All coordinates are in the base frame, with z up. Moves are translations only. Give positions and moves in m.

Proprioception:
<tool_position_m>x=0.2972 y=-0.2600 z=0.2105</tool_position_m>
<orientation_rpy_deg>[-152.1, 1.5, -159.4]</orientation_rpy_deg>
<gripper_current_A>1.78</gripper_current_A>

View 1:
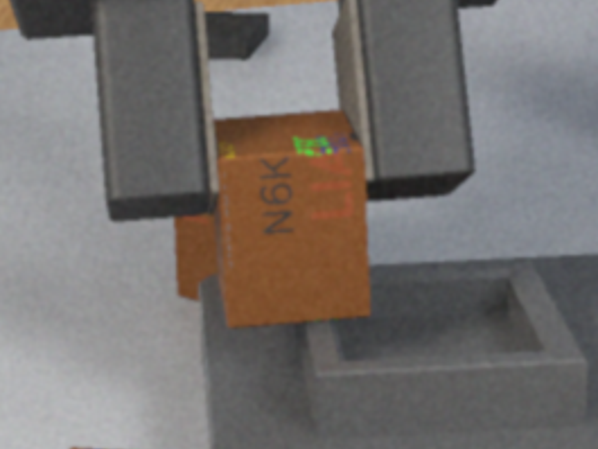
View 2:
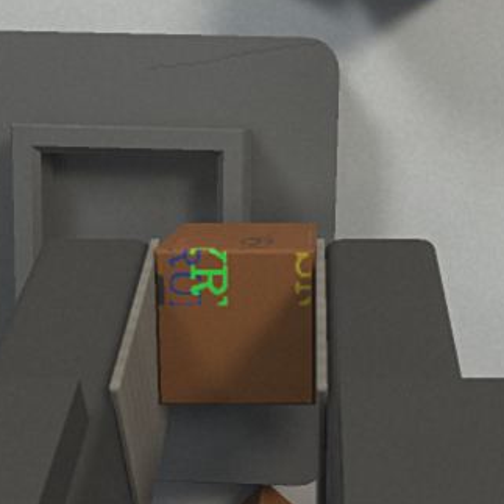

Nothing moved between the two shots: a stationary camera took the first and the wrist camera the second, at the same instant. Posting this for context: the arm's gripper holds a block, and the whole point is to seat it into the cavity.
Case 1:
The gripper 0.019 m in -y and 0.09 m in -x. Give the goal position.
x=0.2072 y=-0.2790 z=0.2105
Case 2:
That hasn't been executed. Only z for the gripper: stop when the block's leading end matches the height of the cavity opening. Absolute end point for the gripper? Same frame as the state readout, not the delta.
x=0.2972 y=-0.2600 z=0.2099
